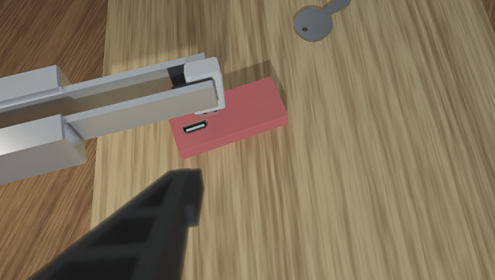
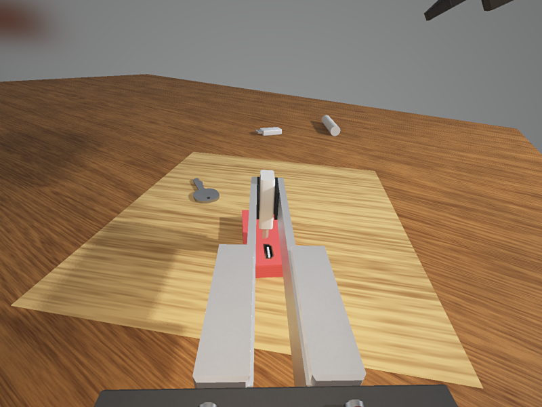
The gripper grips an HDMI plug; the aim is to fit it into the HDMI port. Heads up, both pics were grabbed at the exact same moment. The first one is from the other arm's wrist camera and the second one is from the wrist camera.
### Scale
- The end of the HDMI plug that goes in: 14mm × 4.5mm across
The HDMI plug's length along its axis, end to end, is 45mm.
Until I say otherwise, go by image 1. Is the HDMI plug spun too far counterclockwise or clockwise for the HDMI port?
Clockwise
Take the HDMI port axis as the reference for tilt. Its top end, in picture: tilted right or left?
right
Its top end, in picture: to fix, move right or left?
left
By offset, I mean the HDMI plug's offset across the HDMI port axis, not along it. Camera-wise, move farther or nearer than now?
Nearer
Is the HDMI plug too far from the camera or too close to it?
Too far from the camera, by 2.2 mm.
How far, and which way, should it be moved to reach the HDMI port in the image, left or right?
10.9 mm left
